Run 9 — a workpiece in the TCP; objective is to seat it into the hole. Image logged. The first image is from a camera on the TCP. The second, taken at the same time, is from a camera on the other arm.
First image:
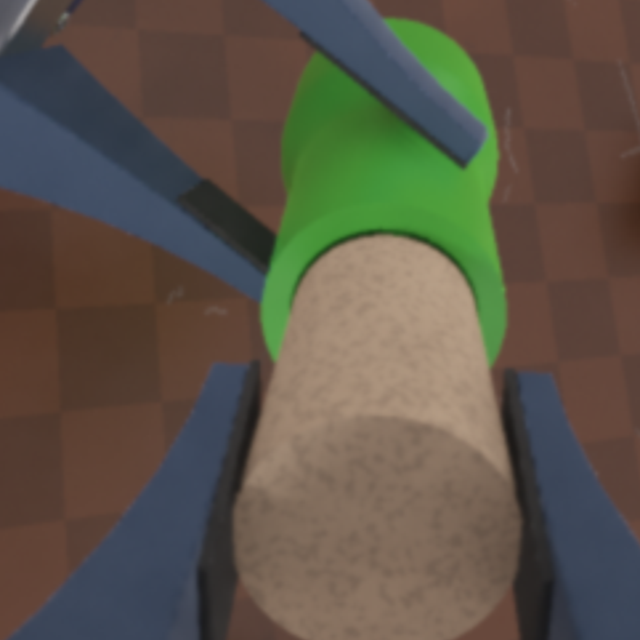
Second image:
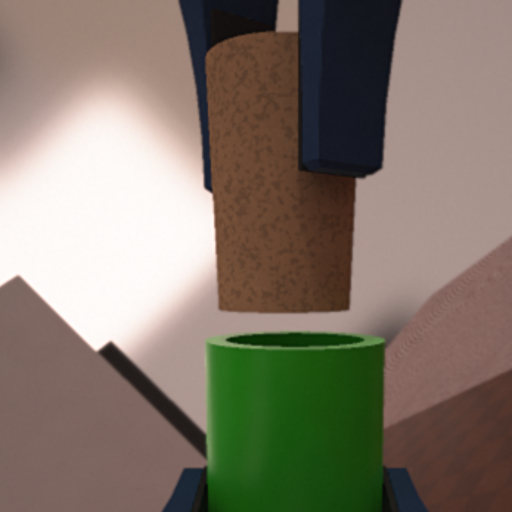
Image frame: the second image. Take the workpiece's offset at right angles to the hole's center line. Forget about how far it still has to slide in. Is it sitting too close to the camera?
Yes

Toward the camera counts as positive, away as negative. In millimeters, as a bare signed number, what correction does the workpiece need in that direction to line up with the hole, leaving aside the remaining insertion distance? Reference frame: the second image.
-1.3

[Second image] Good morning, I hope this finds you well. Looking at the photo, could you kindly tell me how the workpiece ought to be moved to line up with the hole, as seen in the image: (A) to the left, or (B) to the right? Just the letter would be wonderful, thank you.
B
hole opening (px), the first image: (384, 316)
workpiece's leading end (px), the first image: (384, 320)
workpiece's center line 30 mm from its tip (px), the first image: (379, 472)
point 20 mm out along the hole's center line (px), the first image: (381, 404)
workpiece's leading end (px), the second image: (284, 309)
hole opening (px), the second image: (295, 339)
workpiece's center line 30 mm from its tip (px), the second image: (284, 125)
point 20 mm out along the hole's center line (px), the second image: (295, 220)
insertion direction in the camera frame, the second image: [0.00, 0.99, 0.12]
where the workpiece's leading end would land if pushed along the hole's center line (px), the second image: (284, 339)
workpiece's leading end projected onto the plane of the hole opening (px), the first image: (384, 300)
